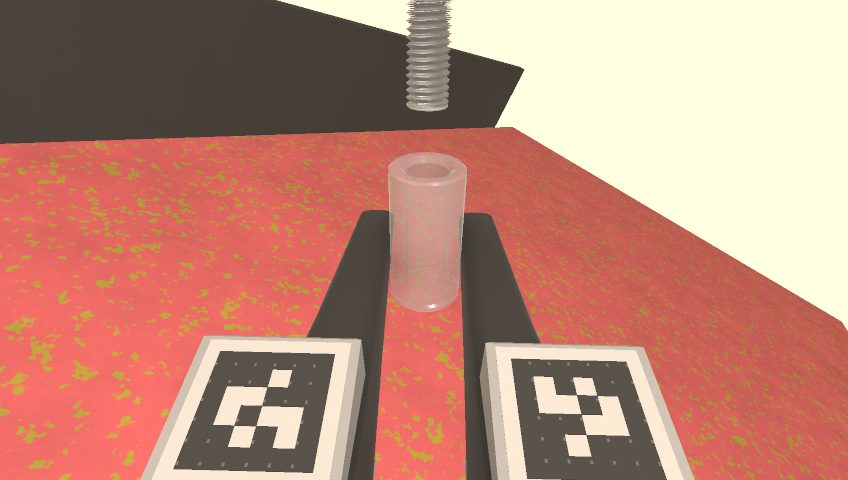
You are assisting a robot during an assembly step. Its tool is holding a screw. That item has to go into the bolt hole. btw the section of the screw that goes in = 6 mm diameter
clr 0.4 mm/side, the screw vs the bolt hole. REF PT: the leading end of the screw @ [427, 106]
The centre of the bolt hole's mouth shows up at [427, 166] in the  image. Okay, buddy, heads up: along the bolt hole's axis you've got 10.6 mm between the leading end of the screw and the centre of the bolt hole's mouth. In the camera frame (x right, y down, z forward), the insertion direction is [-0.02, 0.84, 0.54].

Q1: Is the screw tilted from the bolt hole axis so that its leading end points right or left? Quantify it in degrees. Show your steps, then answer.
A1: Leading end at [427, 106]
10 mm back along its center line: [428, 27]
If it were straight, that would be at [429, 28]
The difference has a component of 0.2 px left
At about 7.8 px/mm, that's 0.2 / 7.8 = 0.0 mm
Its back end leans asin(0.0 / 10) = 0° that way
Answer: 0°
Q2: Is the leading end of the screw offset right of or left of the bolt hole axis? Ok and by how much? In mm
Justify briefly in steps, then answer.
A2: Leading end at [427, 106], bolt hole at [427, 166]
Gap along the axis ≈ 10.6 mm
Pushed straight in, it lands at [425, 176]
Its miss has a component of 1.7 px left
Scale that way ≈ 6.49 px/mm
Offset = 1.7 / 6.49 = 0.3 mm
Answer: Left, 0.3 mm
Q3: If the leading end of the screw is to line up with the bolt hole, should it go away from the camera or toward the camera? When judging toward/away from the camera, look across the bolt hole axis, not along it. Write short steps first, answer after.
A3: Leading end at [427, 106], bolt hole at [427, 166]
Gap along the axis ≈ 10.6 mm
Pushed straight in, it lands at [425, 176]
Its miss has a component of 10.2 px toward the camera
Scale that way ≈ 2.71 px/mm
Offset = 10.2 / 2.71 = 3.8 mm
Answer: Away
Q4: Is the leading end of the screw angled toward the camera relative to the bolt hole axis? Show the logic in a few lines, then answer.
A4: Leading end at [427, 106]
10 mm back along its center line: [428, 27]
If it were straight, that would be at [429, 28]
The difference has a component of 0.8 px away from the camera
At about 1.3 px/mm, that's 0.8 / 1.3 = 0.6 mm
Its back end leans asin(0.6 / 10) = 3° that way, so its leading end points toward the camera
Answer: Yes
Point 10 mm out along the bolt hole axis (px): [429, 103]
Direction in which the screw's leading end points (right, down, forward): [-0.02, 0.87, 0.49]
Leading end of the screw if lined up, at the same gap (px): [429, 98]
